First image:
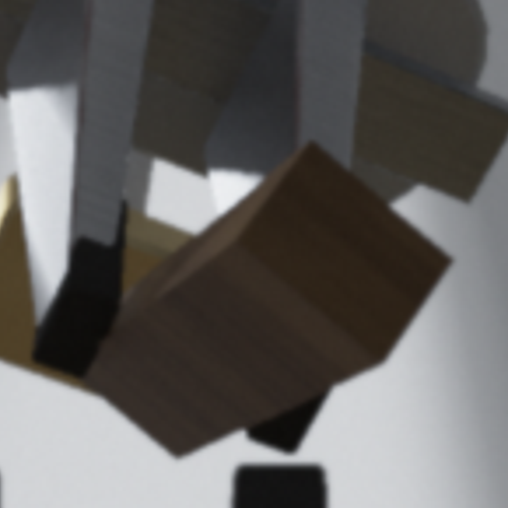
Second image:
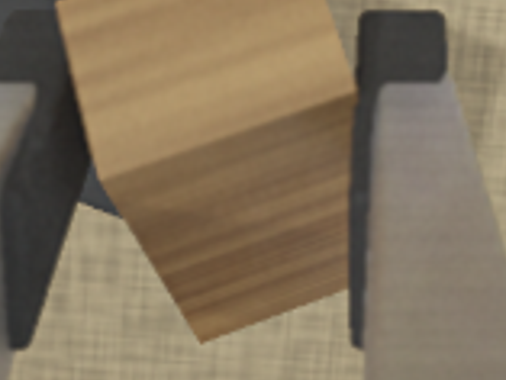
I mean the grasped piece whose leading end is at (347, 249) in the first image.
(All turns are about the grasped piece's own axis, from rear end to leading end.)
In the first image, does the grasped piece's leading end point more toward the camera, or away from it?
Toward
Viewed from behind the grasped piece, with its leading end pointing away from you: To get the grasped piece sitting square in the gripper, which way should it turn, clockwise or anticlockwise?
Clockwise
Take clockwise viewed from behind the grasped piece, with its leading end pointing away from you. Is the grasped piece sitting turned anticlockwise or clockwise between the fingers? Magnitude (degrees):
20 degrees anticlockwise
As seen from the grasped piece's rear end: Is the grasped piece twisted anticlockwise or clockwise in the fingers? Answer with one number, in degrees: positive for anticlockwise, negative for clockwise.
20
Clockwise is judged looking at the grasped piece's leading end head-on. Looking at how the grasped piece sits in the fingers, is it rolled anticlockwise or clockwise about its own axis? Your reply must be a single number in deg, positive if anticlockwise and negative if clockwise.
-20
